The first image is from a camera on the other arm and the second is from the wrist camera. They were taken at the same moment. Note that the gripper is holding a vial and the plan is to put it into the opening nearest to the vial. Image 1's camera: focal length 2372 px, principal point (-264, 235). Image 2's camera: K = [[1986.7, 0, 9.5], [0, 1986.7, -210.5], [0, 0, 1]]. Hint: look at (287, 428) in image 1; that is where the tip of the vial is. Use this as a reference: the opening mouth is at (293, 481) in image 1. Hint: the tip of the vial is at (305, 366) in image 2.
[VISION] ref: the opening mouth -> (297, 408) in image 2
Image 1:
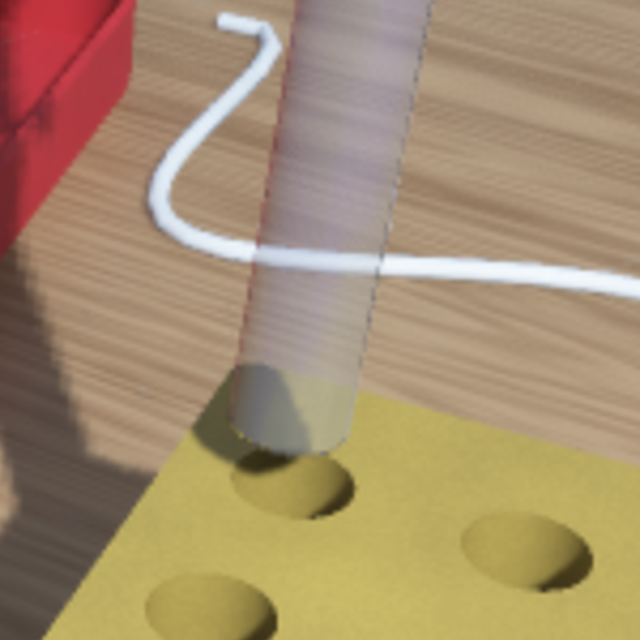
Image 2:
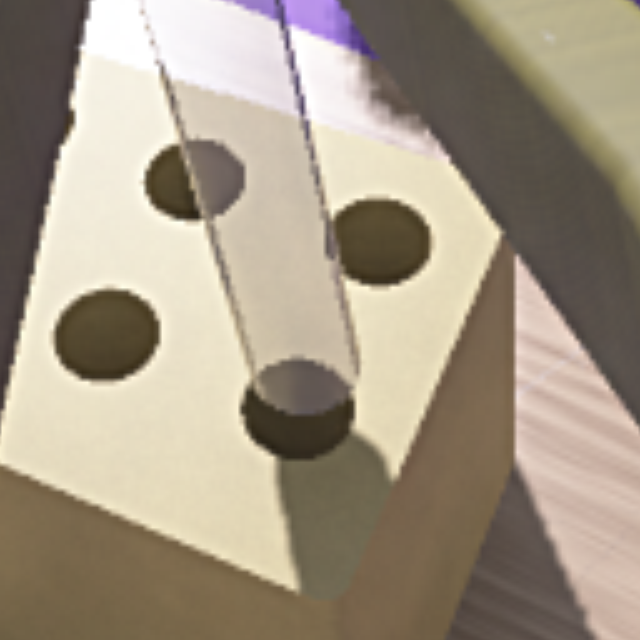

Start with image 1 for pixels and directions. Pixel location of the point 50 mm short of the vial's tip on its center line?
(360, 24)

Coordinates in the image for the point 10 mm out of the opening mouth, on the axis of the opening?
(301, 411)

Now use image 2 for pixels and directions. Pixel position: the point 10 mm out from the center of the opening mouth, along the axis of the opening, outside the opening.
(292, 364)

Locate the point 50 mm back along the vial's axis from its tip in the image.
(243, 128)

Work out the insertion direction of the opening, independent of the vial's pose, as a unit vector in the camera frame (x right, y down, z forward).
[0.16, 0.74, 0.65]

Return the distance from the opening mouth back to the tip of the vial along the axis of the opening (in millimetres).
8.1 mm

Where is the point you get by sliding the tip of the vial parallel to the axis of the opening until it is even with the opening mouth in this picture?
(309, 402)

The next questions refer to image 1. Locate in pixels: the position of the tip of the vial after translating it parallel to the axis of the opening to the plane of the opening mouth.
(280, 485)

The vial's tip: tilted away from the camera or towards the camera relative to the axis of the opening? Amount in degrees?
Towards, 4°

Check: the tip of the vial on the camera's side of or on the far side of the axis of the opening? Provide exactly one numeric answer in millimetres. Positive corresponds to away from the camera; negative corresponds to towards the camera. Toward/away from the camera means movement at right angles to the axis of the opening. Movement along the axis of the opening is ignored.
-1.0
